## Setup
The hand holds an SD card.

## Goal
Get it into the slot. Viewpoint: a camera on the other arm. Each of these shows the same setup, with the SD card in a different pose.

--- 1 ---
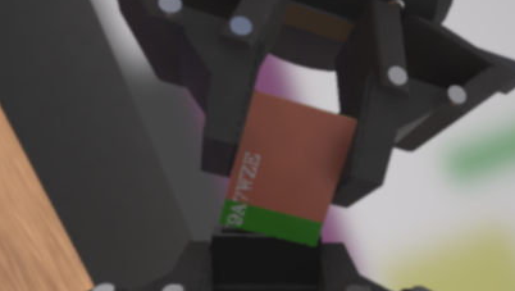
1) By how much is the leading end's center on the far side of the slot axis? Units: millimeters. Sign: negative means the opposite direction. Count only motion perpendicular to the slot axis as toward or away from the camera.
-11
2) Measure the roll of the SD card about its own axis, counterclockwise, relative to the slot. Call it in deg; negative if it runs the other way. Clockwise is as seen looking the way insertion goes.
+2
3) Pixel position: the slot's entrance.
(267, 231)
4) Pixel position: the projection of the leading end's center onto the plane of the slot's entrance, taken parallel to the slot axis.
(267, 249)

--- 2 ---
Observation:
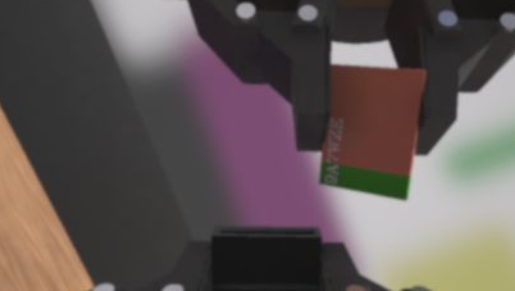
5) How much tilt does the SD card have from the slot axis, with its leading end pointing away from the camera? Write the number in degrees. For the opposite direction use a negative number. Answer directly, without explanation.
-1
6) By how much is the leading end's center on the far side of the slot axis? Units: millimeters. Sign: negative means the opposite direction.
+3
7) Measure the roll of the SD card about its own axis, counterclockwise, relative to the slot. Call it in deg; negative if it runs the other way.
-30
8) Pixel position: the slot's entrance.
(267, 231)
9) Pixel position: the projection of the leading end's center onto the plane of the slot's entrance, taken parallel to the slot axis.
(358, 233)

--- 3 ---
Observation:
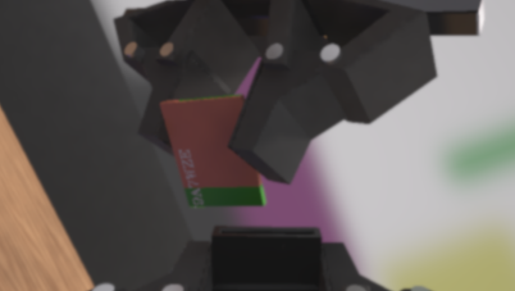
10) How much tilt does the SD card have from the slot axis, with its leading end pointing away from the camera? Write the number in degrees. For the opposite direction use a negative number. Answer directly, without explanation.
+8
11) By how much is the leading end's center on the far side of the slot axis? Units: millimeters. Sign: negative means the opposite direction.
+13
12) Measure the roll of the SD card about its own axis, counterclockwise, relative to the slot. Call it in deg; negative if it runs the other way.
-19
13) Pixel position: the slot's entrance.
(267, 231)
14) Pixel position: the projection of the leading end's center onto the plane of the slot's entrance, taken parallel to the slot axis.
(227, 214)

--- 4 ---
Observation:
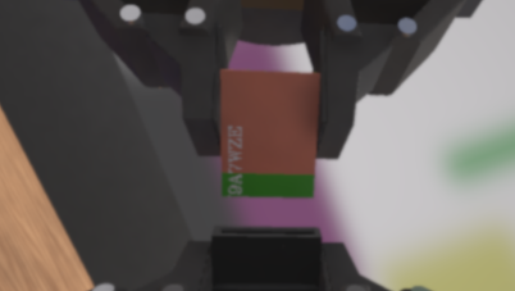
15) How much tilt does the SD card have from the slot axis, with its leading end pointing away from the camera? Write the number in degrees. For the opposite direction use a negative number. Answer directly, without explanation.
0
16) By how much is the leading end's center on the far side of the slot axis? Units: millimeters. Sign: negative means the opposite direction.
0
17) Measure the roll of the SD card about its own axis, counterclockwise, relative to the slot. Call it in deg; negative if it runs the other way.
0
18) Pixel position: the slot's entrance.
(267, 231)
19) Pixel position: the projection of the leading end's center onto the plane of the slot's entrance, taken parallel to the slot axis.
(267, 231)

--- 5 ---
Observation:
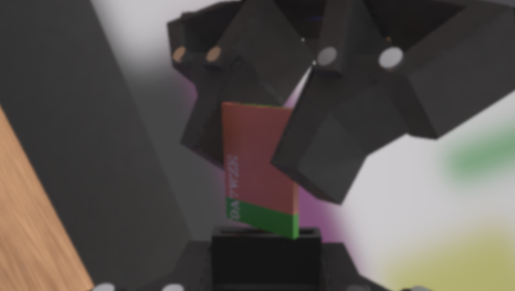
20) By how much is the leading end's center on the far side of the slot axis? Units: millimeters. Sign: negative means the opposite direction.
-1
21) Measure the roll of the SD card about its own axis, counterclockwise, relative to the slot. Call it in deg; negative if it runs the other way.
-42
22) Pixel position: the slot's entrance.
(267, 231)
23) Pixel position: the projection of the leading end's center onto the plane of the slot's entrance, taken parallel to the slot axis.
(260, 232)

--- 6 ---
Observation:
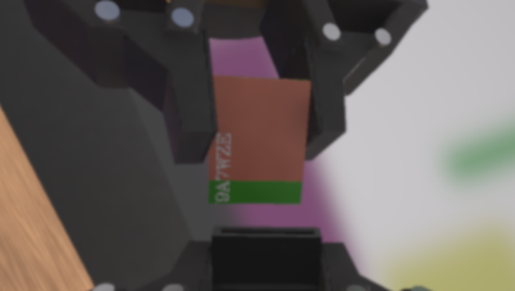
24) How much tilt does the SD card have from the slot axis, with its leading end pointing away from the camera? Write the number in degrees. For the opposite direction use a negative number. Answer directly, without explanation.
+3
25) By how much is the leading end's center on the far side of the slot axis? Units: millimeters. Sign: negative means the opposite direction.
-1
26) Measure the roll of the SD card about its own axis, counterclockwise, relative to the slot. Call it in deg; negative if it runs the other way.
+8
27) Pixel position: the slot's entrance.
(267, 231)
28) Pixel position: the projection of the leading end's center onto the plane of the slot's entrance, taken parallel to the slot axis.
(254, 232)
